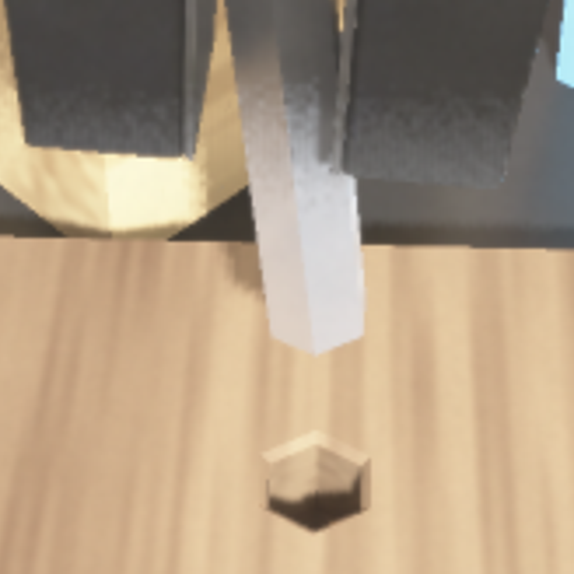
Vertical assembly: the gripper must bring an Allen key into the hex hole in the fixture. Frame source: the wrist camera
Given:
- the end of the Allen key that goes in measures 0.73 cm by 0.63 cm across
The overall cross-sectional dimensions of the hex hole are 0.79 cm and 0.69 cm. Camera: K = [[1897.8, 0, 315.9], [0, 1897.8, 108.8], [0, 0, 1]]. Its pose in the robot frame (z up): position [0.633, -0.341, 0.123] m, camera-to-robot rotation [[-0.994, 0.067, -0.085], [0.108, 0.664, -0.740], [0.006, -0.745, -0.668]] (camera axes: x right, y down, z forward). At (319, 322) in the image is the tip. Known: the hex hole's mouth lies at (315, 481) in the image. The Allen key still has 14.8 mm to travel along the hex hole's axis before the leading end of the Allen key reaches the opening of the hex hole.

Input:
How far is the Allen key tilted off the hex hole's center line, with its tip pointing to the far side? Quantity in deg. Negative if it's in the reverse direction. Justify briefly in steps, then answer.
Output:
If it were straight, the Allen key would be seen about 42° from end-on
It's seen about 46° from end-on
Its upper end leans 46 - 42 = 4° to the far side, so its tip points to the near side
So: -4

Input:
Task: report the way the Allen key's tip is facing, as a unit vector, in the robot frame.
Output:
[-0.08, 0.08, -0.99]

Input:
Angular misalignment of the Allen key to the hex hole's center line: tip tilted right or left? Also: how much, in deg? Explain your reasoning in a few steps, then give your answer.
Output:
Tip at (319, 322)
20 mm back along its center line: (292, 92)
If it were straight, that would be at (321, 105)
The difference has a component of 29.6 px left
At about 16.07 px/mm, that's 29.6 / 16.07 = 1.8 mm
Its upper end leans asin(1.8 / 20) = 5° that way, so its tip points right
So: Right, 5 deg

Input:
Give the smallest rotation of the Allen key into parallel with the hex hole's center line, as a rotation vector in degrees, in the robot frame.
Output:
[-4, -5, 0]

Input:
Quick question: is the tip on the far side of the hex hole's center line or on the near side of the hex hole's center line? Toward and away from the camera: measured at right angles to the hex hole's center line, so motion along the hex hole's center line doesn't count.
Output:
Far side

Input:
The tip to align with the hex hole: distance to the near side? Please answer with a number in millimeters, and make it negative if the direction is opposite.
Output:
+2.3

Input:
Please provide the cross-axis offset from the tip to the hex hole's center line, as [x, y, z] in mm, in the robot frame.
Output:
[0.5, 2.3, 0.0]

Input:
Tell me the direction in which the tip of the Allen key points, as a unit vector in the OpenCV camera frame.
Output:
[0.09, 0.79, 0.61]

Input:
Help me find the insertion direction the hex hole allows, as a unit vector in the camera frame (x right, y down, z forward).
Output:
[-0.01, 0.74, 0.67]

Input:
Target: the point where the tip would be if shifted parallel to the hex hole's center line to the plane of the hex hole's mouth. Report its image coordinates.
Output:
(317, 455)

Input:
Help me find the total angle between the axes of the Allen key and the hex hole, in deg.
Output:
7 deg
